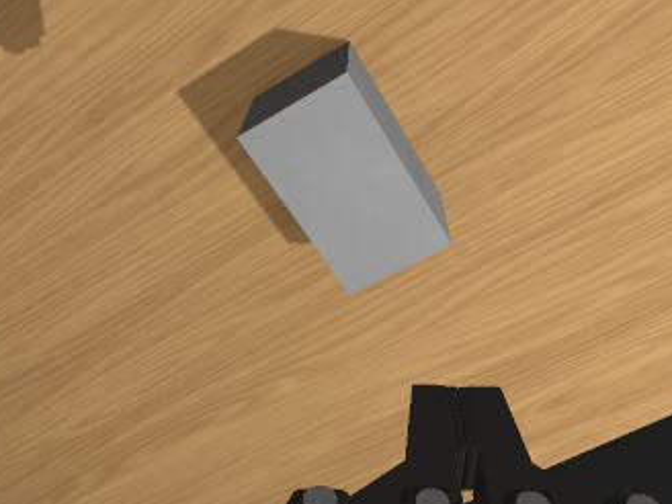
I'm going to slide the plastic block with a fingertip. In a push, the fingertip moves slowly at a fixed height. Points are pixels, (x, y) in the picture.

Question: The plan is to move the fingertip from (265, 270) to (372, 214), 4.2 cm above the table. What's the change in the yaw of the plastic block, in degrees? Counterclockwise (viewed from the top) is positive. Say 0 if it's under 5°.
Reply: 34
